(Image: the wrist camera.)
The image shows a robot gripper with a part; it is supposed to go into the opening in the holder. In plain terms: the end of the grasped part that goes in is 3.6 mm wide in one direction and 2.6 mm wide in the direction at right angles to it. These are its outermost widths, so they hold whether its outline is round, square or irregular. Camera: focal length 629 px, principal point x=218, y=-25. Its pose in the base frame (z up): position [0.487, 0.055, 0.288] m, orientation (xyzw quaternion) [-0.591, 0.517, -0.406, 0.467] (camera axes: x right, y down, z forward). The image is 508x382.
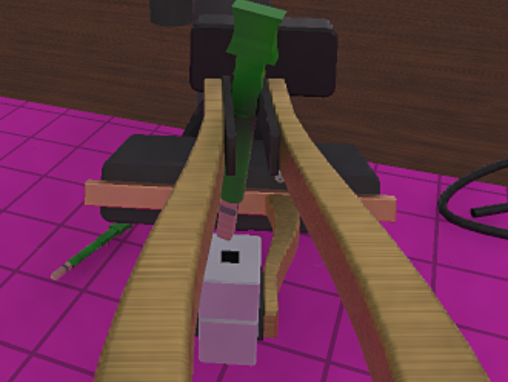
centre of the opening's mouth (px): x=230, y=256
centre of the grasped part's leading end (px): x=224, y=236
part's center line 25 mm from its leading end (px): x=237, y=150
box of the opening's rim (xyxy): [221, 250, 238, 262]
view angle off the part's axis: 42°
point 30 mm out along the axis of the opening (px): x=231, y=161
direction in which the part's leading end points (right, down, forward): [-0.10, 0.90, 0.43]
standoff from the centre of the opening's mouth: 7 mm
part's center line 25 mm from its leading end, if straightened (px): x=225, y=154
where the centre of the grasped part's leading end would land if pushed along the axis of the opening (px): x=224, y=257
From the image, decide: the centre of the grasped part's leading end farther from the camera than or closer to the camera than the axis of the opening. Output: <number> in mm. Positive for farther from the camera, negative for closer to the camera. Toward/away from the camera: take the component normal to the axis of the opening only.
0
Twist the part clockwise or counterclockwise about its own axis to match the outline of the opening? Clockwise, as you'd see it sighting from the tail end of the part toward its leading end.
counterclockwise
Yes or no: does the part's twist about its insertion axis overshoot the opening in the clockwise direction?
Yes
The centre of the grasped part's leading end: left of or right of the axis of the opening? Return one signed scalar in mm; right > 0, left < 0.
-1
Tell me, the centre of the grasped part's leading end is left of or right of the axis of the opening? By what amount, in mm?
1 mm left
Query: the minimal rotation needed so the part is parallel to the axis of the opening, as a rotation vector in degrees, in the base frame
[-5, -4, -2]
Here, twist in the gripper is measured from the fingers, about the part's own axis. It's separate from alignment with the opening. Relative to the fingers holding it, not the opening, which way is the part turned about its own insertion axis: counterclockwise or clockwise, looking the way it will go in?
Clockwise
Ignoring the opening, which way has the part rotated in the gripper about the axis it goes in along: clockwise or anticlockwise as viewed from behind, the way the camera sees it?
clockwise
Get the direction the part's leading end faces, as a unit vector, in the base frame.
[0.19, 0.13, -0.97]
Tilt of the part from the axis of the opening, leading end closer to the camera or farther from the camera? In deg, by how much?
3° closer
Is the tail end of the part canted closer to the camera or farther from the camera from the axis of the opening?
farther
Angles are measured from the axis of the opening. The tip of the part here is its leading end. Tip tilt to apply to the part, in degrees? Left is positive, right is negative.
-6°
